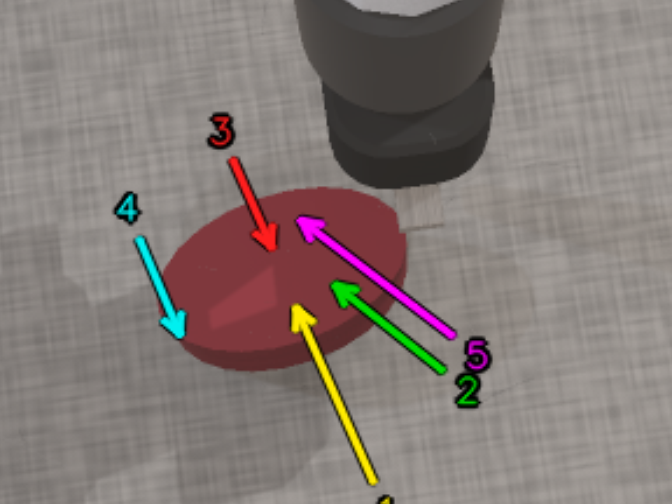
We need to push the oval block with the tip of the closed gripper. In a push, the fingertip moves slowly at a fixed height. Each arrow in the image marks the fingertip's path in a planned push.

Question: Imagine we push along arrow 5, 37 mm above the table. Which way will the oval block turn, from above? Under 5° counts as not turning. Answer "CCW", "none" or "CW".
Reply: CCW
